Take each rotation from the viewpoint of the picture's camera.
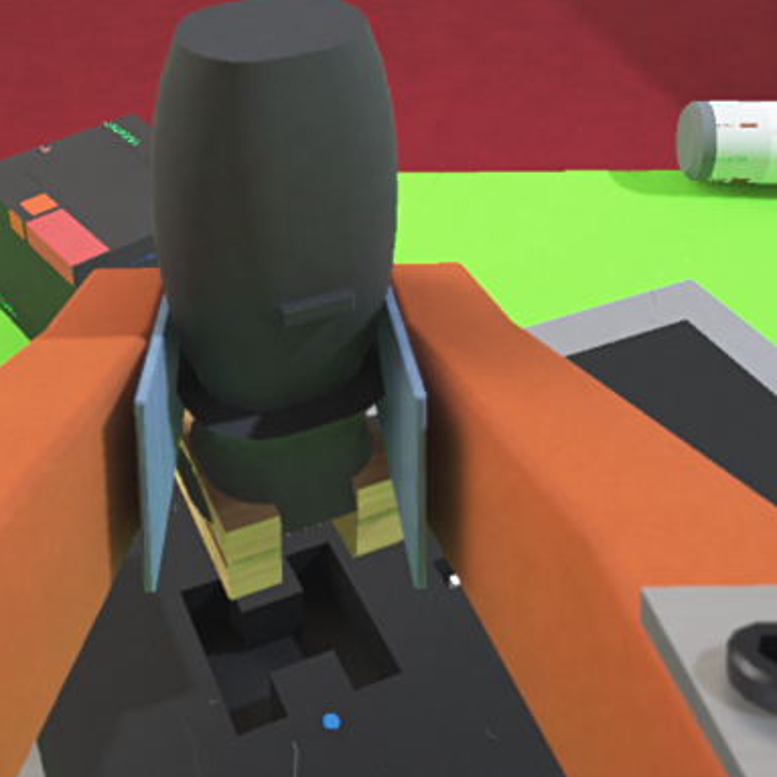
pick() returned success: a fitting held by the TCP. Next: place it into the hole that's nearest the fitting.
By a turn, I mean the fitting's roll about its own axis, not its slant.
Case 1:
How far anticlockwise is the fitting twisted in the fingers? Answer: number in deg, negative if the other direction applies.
22

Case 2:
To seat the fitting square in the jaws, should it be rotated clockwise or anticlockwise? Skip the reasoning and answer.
clockwise
